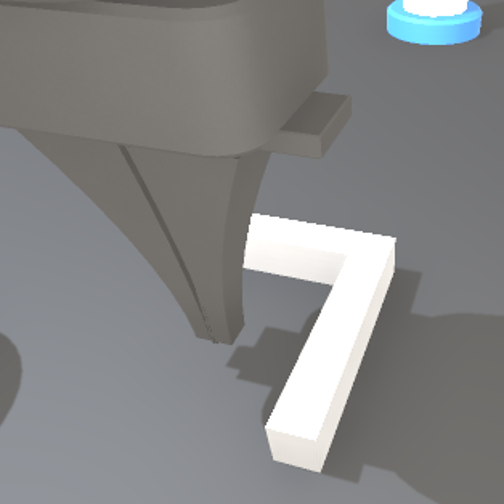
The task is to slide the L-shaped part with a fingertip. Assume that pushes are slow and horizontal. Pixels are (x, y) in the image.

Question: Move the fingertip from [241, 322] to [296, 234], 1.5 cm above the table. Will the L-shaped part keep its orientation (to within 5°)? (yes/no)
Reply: no
